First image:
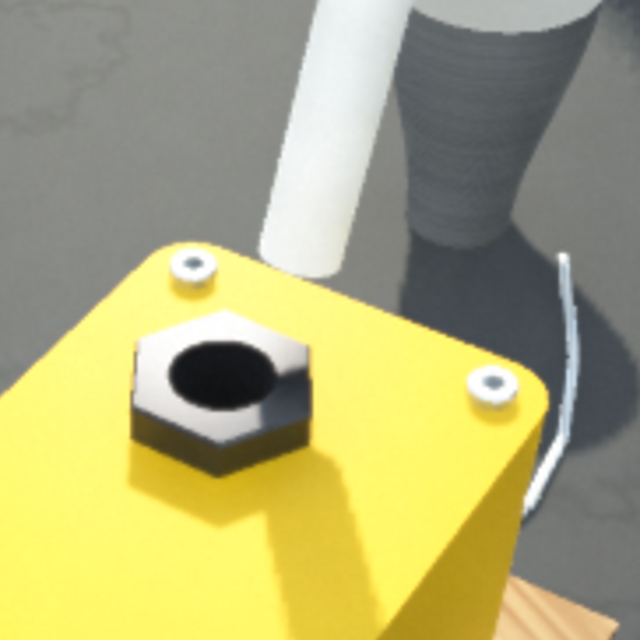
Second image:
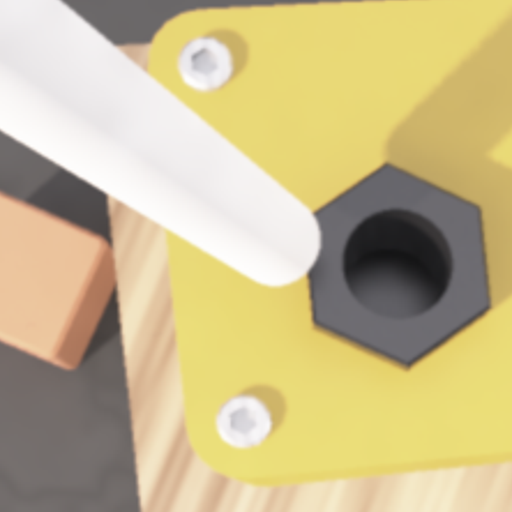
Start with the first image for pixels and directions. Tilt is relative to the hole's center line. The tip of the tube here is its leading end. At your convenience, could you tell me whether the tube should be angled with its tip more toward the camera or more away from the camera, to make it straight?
Away

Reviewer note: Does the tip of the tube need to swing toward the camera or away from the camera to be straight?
The tip needs to swing 12° away from the camera.

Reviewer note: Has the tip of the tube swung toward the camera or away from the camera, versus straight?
The tip has swung 12° toward the camera.

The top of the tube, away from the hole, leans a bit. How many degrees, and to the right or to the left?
9° to the right

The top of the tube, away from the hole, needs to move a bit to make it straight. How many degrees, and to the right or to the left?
9° to the left

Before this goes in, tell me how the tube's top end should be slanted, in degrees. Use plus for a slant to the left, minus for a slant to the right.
+9°

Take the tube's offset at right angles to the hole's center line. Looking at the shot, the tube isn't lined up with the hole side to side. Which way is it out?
Right

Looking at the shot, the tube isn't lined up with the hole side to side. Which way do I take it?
Left

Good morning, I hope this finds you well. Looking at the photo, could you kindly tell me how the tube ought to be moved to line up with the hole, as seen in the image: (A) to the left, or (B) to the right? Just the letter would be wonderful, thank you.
A

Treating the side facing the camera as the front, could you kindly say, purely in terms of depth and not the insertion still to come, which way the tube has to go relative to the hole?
Toward the front

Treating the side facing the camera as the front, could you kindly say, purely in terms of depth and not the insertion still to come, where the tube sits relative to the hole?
Behind it
